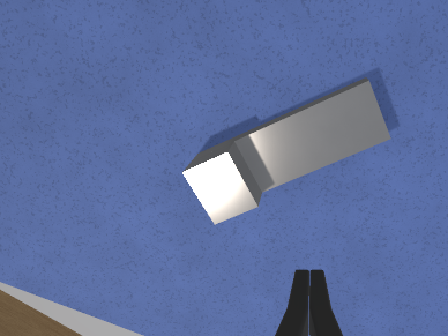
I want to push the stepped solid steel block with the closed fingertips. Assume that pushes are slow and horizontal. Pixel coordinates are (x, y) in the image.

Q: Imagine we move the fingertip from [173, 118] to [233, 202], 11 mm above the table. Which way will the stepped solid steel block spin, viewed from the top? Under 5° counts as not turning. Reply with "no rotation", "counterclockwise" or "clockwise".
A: counterclockwise
